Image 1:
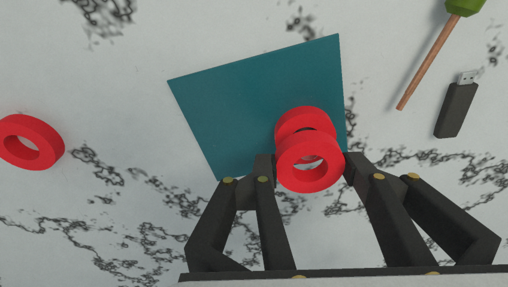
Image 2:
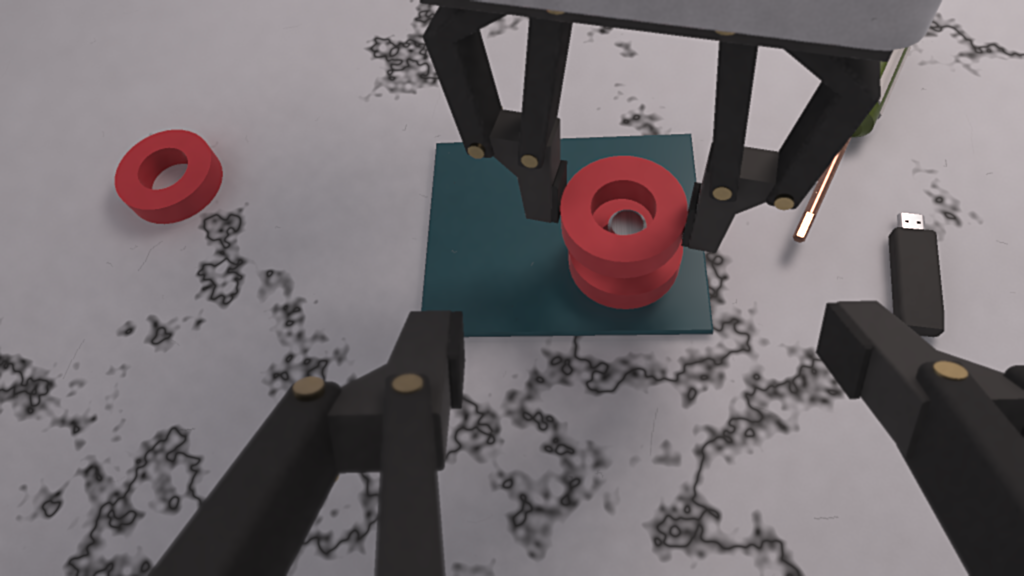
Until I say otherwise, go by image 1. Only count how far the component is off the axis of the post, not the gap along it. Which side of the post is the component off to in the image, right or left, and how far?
Left, 2 mm
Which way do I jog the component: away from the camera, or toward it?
toward
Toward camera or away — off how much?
1 mm away from the camera.
